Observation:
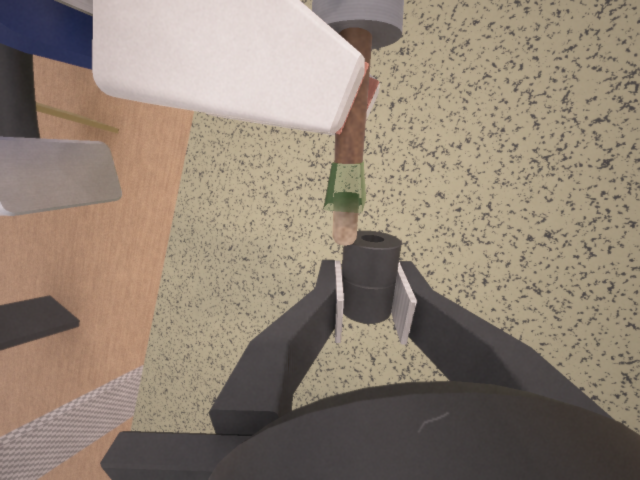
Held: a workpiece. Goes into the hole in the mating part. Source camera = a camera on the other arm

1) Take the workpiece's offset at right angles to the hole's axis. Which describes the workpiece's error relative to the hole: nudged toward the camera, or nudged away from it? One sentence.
It's nudged toward the camera.
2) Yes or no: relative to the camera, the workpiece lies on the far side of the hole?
No
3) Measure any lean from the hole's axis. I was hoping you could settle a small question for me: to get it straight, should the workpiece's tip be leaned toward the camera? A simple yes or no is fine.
Yes
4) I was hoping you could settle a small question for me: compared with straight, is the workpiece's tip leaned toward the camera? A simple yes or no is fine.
No
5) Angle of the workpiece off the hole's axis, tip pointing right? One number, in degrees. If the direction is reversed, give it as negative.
1.0
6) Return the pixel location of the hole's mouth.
[372, 238]
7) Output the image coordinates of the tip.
[344, 241]
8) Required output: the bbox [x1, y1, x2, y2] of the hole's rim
[360, 234, 384, 242]
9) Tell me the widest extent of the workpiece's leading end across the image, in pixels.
19
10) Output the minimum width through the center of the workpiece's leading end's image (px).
7
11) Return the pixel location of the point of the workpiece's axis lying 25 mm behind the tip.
[348, 163]
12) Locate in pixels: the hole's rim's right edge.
[384, 239]
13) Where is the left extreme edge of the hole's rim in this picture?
[360, 237]
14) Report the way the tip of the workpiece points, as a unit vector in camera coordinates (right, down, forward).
[-0.01, 0.92, 0.38]
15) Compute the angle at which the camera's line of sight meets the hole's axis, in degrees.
72.3
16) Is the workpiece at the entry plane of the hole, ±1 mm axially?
Yes
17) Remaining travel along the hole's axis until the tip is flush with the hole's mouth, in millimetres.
0.4 mm
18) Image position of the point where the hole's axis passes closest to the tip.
[372, 237]
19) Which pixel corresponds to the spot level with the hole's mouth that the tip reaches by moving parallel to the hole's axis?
[344, 242]
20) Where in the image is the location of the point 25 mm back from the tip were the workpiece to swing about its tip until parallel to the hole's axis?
[350, 163]
